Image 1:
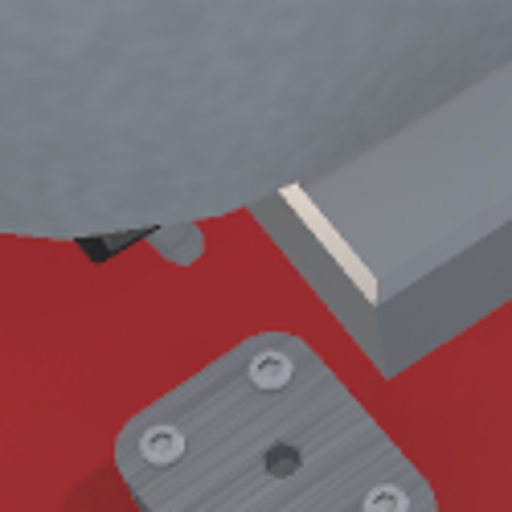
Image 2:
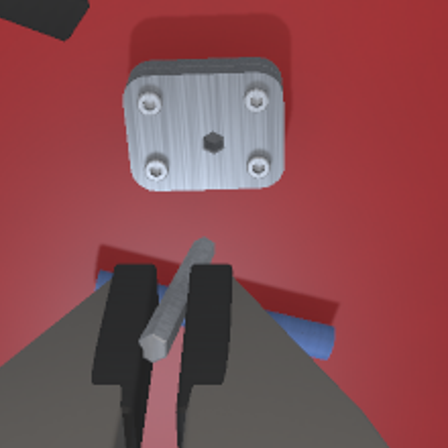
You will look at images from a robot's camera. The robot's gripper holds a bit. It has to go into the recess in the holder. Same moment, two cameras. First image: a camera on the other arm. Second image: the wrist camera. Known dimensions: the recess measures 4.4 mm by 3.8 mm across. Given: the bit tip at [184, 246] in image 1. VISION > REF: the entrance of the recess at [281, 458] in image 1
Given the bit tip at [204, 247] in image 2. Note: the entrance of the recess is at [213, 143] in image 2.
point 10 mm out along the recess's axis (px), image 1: [268, 418]
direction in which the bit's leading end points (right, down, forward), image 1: [0.14, 0.16, 0.98]
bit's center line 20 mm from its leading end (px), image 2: [183, 288]
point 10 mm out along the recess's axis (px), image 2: [211, 164]
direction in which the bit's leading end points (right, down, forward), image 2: [0.10, -0.34, 0.94]
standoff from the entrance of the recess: 47 mm
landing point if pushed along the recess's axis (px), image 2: [213, 131]
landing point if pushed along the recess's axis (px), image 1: [260, 470]

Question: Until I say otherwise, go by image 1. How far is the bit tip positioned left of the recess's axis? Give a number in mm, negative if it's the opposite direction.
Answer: 3

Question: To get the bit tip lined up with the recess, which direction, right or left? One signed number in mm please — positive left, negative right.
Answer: -3

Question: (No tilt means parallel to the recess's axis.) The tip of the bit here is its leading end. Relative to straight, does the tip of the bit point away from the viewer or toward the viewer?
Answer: away

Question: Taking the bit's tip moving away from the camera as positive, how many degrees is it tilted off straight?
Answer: 10°

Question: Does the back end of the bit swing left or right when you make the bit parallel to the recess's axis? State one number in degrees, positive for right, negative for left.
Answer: 11

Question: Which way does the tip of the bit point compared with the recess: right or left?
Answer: Right

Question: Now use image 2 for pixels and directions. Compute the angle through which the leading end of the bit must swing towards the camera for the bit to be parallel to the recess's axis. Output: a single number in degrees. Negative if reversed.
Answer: 13

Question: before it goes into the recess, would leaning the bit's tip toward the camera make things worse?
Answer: no

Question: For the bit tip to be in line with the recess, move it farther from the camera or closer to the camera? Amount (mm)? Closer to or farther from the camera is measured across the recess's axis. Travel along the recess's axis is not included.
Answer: 3 mm farther

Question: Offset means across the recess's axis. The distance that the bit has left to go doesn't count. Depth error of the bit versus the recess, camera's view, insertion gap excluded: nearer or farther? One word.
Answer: nearer
